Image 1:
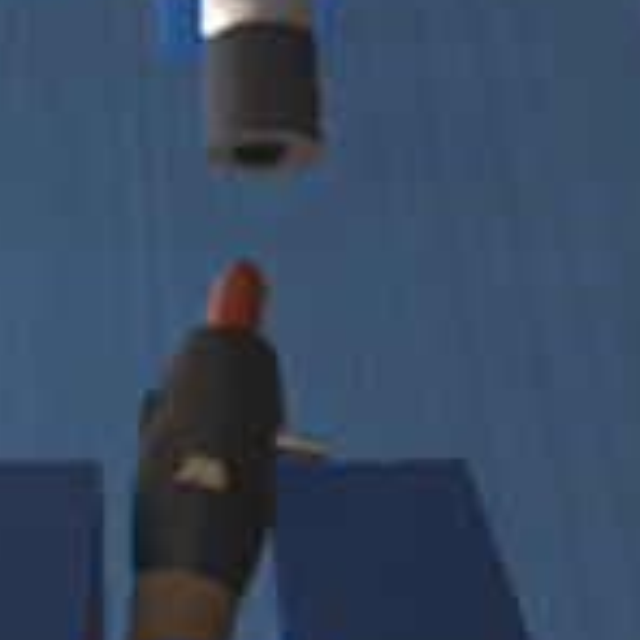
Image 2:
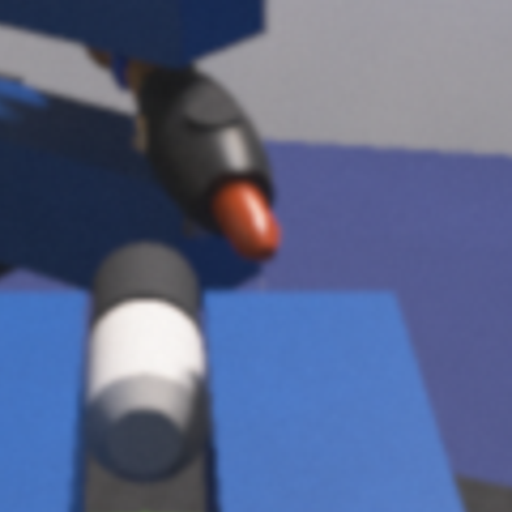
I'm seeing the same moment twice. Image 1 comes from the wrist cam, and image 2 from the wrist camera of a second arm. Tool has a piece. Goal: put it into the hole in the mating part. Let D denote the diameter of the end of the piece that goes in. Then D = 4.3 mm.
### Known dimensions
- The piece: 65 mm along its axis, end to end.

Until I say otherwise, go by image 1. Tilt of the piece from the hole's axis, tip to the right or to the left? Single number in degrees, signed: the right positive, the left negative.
9.7

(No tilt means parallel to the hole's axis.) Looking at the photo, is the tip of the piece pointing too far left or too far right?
It's pointing too far right.

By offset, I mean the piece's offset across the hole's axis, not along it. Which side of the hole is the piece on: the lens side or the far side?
the far side

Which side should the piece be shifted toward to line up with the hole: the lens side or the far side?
the lens side

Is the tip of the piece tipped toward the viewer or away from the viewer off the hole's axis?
Away

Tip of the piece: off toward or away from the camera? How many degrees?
Away, 16.5°

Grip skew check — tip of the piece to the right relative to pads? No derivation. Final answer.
Yes
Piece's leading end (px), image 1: (245, 264)
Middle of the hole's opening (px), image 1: (263, 153)
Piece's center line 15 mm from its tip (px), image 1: (216, 427)
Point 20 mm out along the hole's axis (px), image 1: (272, 413)
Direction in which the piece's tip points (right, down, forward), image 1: [0.20, -0.75, 0.64]
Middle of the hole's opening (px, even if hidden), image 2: (145, 293)
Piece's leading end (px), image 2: (266, 253)
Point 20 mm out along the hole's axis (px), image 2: (145, 201)
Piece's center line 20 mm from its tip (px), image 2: (197, 138)
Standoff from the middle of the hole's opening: 5 mm
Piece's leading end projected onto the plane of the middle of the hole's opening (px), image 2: (270, 279)
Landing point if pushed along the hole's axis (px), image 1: (244, 203)

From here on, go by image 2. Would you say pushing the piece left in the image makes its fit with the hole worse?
No
